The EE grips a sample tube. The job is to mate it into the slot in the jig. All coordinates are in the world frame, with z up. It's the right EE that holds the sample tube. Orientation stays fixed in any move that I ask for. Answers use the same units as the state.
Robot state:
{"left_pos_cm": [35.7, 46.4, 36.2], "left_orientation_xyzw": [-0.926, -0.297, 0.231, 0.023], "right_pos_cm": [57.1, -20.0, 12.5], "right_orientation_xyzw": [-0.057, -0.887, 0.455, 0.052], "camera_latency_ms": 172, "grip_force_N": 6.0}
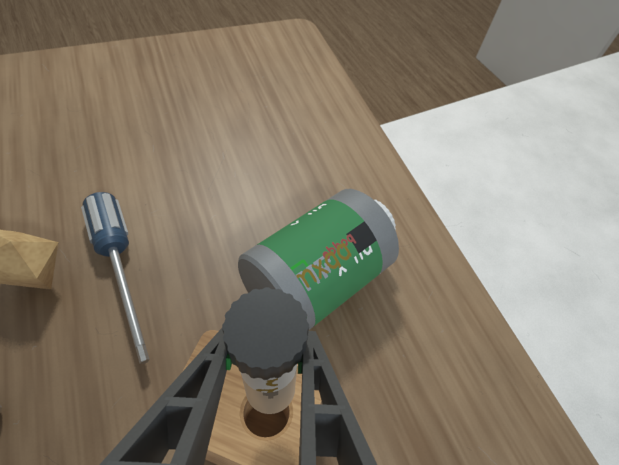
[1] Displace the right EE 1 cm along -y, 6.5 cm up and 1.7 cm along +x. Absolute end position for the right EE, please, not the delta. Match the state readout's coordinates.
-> [58.8, -21.0, 19.0]
